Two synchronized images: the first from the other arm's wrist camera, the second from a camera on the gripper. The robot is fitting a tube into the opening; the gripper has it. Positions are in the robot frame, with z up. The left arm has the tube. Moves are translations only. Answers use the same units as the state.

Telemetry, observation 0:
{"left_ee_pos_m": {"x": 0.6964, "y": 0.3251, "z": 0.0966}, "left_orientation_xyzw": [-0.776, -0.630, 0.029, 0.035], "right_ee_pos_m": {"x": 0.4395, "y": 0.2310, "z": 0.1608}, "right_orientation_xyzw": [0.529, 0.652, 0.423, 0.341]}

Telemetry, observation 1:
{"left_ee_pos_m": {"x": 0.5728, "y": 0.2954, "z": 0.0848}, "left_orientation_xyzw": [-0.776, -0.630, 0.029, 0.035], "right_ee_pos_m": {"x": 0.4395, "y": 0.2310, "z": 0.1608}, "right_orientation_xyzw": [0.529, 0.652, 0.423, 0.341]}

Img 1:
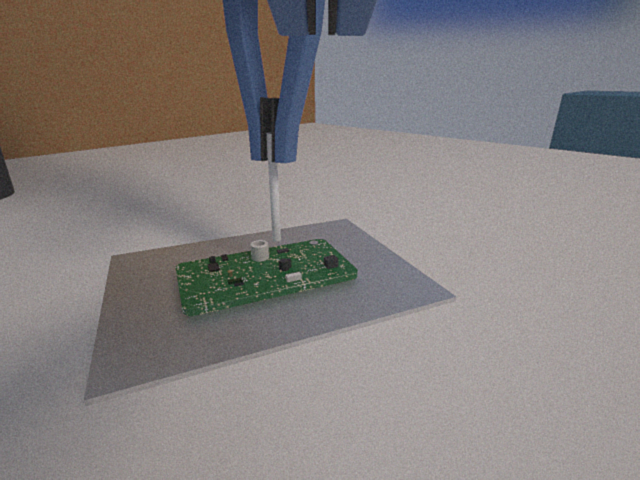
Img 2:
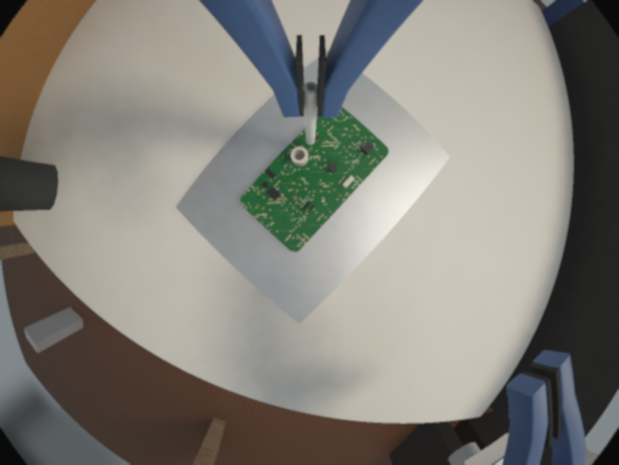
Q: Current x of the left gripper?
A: 0.5728 m

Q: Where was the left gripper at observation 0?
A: {"x": 0.6964, "y": 0.3251, "z": 0.0966}
